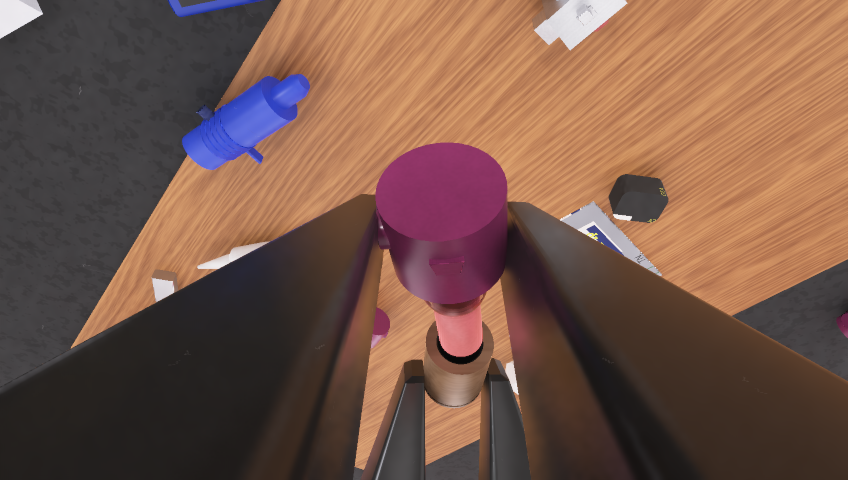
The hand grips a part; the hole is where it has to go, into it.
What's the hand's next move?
Tilt the part's back end 8.9° right, pivoting on its tip. Then guide it straight in.
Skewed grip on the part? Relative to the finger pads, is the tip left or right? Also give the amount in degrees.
8.8° right
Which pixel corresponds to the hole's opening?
(459, 342)
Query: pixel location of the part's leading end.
(461, 337)
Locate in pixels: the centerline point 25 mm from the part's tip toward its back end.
(453, 282)
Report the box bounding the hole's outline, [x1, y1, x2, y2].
[438, 322, 481, 362]
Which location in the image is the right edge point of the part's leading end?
(481, 340)
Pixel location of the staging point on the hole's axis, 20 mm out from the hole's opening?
(467, 302)
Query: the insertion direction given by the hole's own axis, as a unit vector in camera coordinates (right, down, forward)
[-0.04, 0.59, 0.81]
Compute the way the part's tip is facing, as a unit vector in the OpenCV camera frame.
[0.12, 0.61, 0.79]
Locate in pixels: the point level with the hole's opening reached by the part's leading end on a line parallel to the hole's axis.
(460, 342)
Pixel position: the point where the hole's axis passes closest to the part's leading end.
(460, 337)
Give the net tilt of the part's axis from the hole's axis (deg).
8.9
